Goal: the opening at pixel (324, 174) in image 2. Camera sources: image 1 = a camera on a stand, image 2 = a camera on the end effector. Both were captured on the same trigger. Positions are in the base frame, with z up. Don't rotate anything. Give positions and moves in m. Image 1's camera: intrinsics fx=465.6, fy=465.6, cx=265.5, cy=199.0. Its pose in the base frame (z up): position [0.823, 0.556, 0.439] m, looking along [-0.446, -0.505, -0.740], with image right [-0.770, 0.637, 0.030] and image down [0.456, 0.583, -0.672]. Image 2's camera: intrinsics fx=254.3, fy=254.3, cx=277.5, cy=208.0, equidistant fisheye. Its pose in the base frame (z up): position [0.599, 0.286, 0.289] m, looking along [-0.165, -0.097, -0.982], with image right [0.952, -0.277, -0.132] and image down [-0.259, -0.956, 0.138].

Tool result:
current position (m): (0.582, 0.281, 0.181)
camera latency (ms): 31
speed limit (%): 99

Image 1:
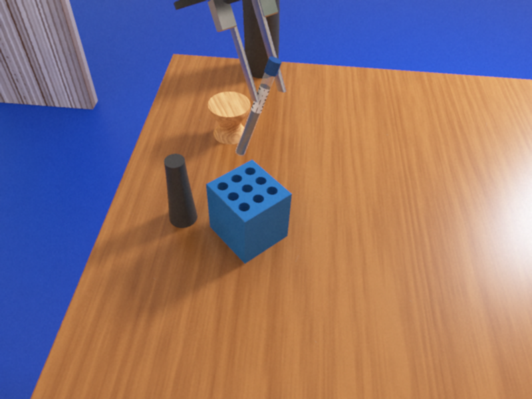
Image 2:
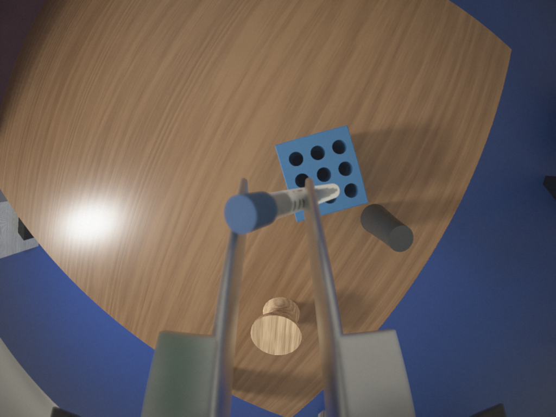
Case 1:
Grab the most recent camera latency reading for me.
31 ms

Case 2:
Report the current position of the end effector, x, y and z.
(0.582, 0.281, 0.181)
